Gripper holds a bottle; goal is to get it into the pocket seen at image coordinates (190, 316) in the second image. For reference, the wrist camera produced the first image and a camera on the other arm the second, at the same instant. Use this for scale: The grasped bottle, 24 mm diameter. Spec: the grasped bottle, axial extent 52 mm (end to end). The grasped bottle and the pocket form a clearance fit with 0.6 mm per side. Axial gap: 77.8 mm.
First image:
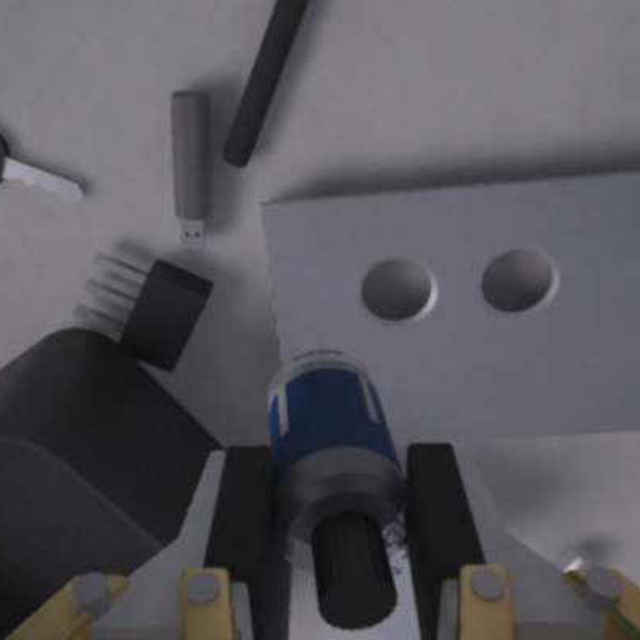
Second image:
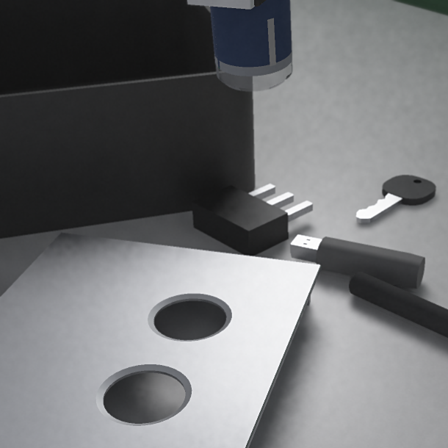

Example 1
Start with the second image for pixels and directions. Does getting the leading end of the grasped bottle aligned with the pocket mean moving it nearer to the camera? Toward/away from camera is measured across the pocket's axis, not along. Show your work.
The second image: leading end at (255, 77), pocket at (190, 316)
The first image: leading end at (320, 389), pocket at (396, 292)
Let g be the gap along the axis, d the offset away from the second image's camera, and s the offset to the right in the second image
s ≈ 25.2 mm
In the second image it looks 73.7 mm out along the axis: 0.82 g + 0.57 d - 0.03 s = 73.7
In the first image it looks -21.8 mm across the axis (right is positive): -0.99 d - 0.15 s = -21.8
Solving: g = 78.1 mm, d = 18.2 mm
So: yes
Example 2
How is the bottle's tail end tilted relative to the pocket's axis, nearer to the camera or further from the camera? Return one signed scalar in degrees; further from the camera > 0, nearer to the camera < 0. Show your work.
If it were straight, the bottle would be seen about 71° from end-on
It's seen about 65° from end-on
Its tail end leans 71 - 65 = 6° nearer to the camera, so its leading end points further from the camera
So: -6
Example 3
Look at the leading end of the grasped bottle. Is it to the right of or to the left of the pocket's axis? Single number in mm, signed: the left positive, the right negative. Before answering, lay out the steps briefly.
Leading end at (255, 77), pocket at (190, 316)
Gap along the axis ≈ 77.8 mm
Pushed straight in, it lands at (259, 284)
Its miss has a component of 71.2 px to the right
Scale that way ≈ 2.82 px/mm
Offset = 71.2 / 2.82 = 25.2 mm
So: -25.2
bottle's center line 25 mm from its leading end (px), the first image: (334, 470)
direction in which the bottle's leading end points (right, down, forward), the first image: [-0.10, -0.41, 0.91]
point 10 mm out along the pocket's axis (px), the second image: (188, 292)
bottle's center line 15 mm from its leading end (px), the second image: (252, 31)
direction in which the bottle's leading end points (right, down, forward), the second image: [0.05, 0.78, 0.63]
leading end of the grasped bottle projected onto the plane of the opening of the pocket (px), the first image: (320, 251)
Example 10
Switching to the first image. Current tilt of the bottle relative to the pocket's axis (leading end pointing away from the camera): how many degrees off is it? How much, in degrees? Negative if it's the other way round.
-1
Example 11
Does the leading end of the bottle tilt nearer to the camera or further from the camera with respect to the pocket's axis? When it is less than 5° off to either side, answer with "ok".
ok
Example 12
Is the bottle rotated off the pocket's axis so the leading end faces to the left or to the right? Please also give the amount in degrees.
6° left
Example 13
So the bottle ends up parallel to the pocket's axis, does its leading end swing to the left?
no
